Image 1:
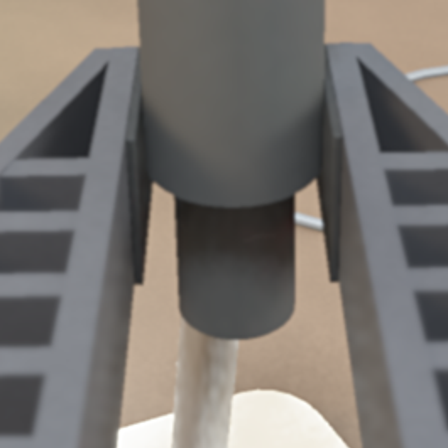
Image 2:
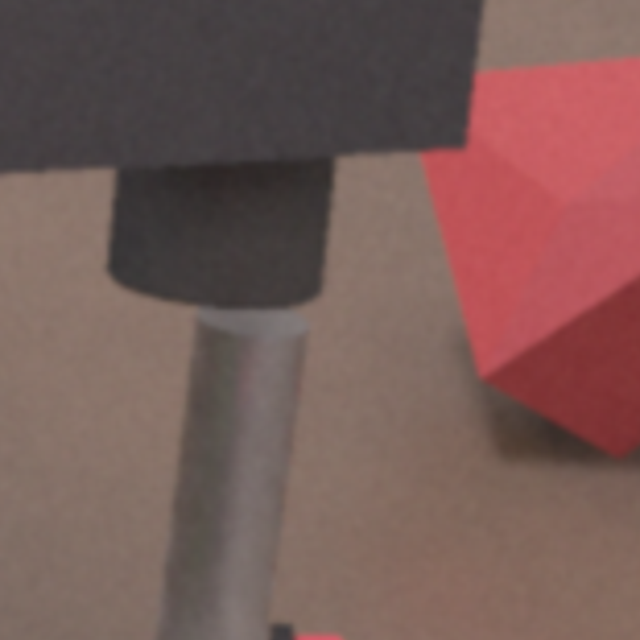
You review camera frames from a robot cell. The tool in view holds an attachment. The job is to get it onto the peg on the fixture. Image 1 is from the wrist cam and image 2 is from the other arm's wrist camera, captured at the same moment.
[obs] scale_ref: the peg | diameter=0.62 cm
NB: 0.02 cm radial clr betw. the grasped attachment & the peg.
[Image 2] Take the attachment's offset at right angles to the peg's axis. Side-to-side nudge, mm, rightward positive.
2.3 mm
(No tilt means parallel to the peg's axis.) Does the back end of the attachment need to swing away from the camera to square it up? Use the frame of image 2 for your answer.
No
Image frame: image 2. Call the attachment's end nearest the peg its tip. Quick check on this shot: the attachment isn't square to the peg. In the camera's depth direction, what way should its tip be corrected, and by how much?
Away from the camera, 5°
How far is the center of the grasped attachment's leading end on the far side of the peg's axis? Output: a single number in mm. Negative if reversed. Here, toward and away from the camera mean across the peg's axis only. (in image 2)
-3.4
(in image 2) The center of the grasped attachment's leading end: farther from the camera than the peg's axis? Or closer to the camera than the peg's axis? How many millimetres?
3.4 mm closer
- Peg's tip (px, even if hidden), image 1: (211, 305)
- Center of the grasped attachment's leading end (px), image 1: (236, 305)
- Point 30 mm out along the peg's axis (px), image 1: (234, 38)
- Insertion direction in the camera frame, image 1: [-0.06, 0.89, 0.45]
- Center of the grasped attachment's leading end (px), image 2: (213, 285)
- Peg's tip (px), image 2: (253, 318)
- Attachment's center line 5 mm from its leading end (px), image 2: (222, 192)
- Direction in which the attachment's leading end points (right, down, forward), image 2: [-0.08, 0.98, 0.20]
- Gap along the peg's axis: 2.7 mm
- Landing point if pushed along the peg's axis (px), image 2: (207, 332)
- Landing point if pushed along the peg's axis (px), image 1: (234, 327)
